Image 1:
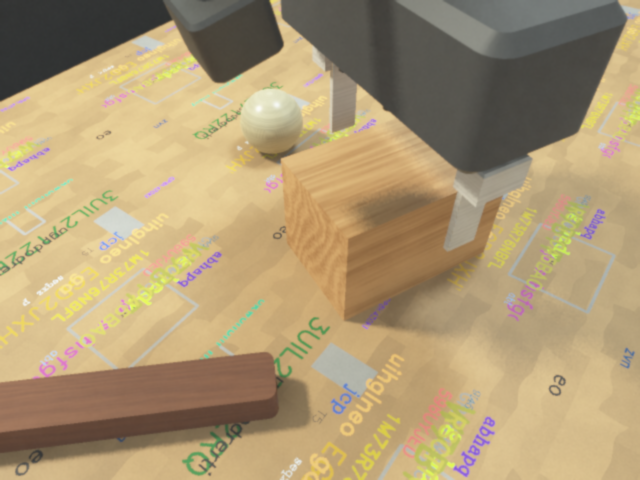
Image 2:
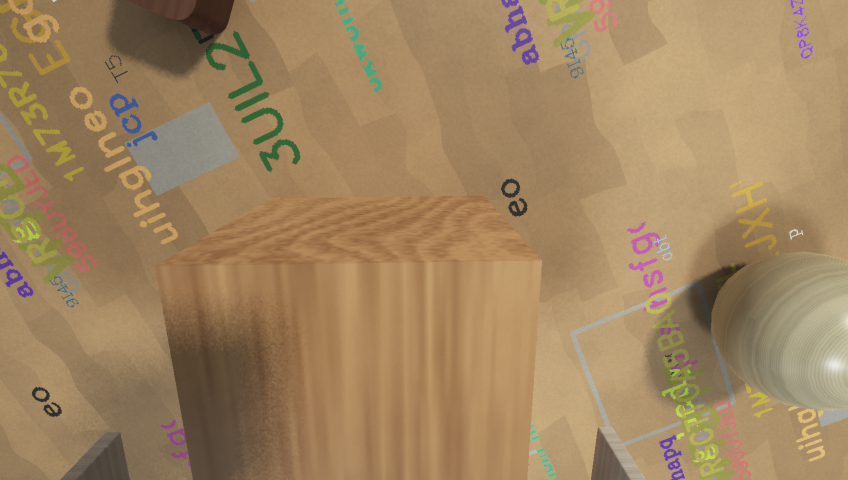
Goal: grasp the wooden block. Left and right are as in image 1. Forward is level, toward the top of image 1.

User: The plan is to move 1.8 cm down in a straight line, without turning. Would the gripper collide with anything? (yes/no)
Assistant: no
